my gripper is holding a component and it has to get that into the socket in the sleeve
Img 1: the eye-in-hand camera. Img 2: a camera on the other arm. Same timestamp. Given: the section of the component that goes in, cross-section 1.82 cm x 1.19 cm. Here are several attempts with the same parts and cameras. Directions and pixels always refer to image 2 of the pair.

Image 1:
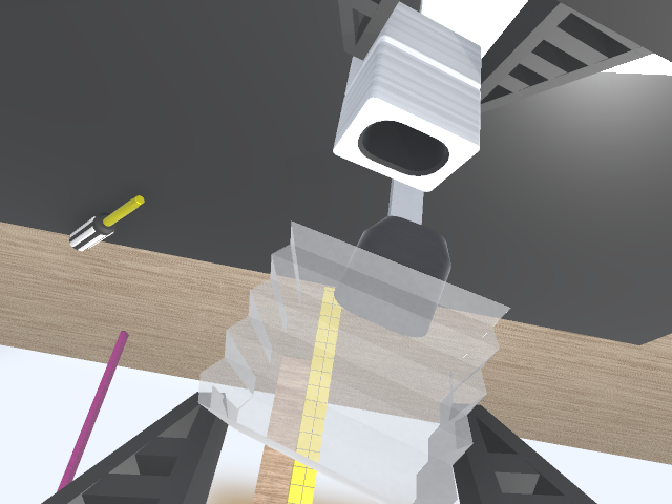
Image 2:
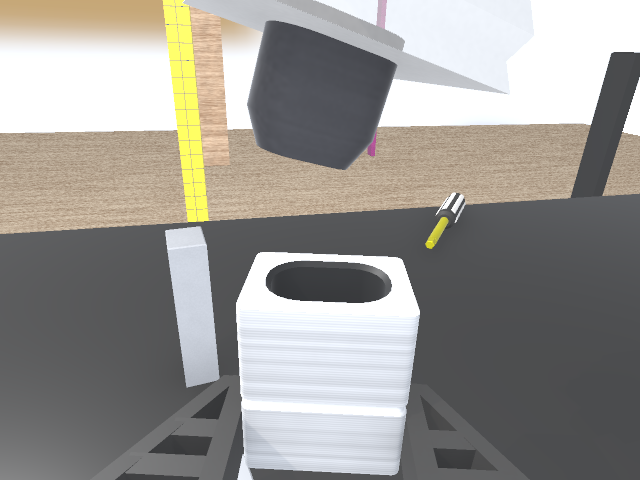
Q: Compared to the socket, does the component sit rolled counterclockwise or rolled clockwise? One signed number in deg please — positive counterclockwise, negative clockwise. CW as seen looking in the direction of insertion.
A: 23

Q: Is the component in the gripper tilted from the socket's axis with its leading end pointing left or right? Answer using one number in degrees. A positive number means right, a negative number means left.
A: -15

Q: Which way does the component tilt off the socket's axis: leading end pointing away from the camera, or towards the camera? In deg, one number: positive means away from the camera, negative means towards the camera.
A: -4

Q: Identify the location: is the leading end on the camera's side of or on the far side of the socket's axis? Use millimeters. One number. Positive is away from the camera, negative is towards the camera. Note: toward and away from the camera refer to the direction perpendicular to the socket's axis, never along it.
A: 0.3

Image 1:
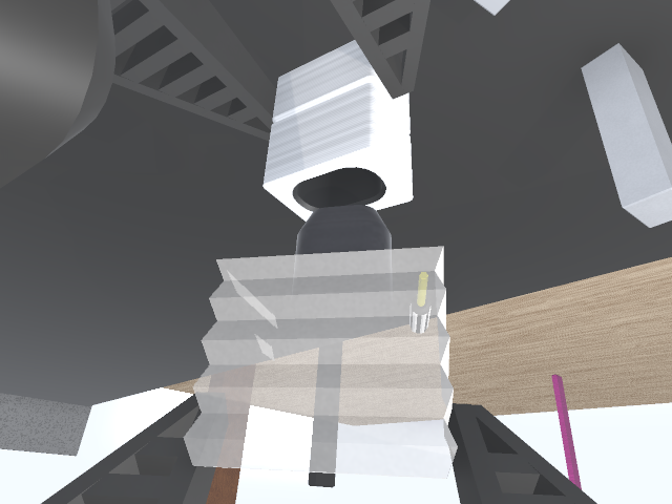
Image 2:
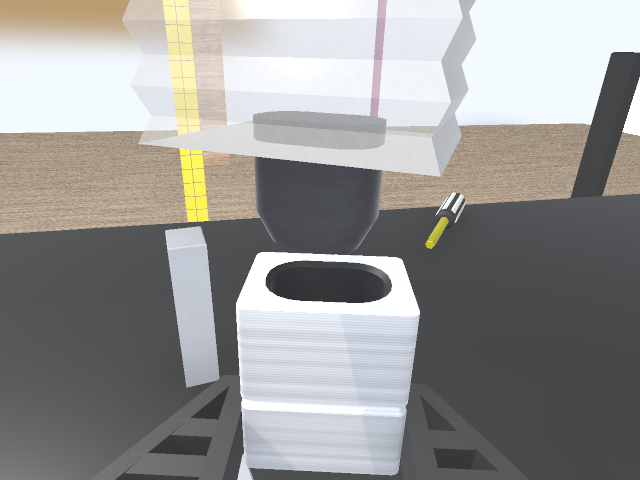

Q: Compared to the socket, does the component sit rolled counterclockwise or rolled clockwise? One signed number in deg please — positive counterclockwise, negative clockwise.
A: -19

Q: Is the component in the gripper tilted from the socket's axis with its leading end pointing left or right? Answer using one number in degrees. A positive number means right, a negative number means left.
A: 0

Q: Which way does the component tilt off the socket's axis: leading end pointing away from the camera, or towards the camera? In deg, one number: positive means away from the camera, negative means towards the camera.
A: 0

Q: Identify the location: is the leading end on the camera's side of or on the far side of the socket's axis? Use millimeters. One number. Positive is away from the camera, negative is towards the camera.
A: -0.4

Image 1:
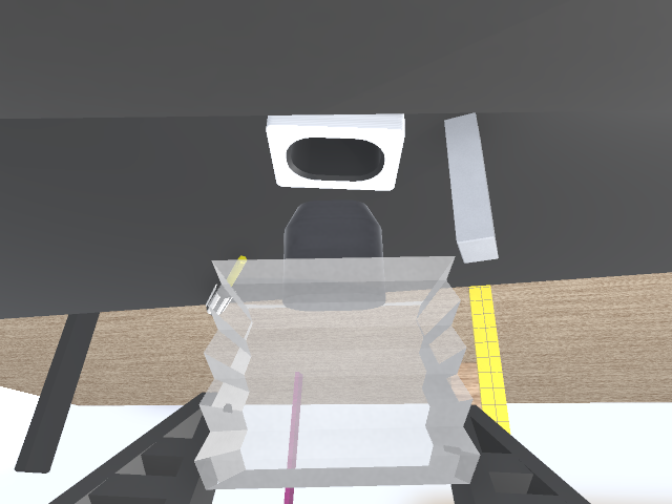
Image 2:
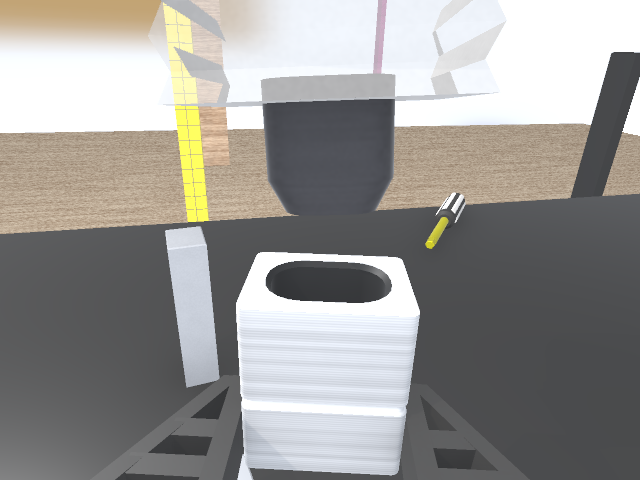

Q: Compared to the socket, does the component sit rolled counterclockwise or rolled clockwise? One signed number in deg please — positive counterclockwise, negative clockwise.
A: 0

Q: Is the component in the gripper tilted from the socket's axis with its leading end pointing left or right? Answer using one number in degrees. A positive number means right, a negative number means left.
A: 4

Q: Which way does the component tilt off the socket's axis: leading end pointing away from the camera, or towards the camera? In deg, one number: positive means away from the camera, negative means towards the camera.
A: -5

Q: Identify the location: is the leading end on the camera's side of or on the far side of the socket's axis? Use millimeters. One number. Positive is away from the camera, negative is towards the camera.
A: 0.0
